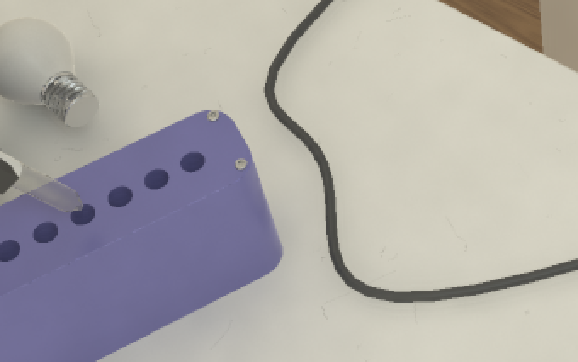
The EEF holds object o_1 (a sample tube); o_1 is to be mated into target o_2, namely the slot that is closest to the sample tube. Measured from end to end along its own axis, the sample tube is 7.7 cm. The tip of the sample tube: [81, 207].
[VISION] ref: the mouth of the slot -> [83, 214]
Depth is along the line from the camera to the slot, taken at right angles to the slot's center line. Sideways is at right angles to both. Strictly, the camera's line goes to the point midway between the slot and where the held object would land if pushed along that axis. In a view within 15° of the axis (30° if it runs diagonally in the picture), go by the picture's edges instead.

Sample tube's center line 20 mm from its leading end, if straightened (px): [64, 175]
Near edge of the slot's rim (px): [87, 223]
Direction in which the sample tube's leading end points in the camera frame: [0.35, 0.37, 0.86]
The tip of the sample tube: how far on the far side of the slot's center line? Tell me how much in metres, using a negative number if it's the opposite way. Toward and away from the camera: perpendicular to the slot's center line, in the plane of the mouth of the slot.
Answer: -0.004
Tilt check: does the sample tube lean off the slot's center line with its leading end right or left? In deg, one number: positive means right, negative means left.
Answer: 22
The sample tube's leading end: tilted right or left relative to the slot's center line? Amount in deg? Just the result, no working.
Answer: 22 deg right
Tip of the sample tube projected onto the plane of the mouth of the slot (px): [88, 221]
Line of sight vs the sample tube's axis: 40 deg
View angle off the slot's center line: 37 deg
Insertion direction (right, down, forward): [0.05, 0.60, 0.80]
